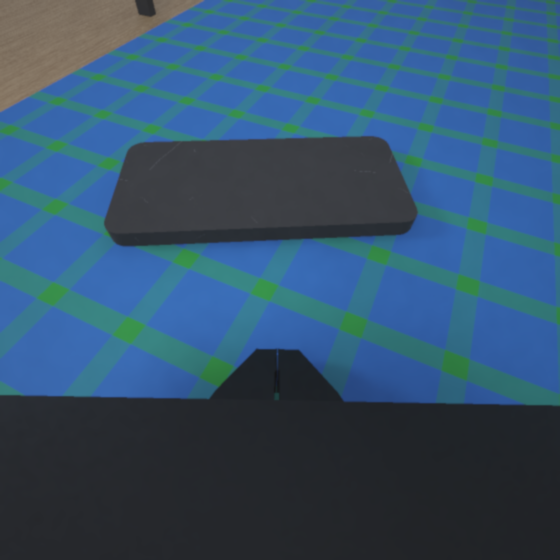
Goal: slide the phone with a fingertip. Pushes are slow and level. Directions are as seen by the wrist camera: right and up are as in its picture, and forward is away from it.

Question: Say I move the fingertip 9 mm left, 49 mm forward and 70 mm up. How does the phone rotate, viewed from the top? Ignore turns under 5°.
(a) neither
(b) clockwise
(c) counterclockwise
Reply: a

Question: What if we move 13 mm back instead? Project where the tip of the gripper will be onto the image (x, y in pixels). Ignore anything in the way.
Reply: (277, 367)

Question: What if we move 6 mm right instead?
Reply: (292, 358)
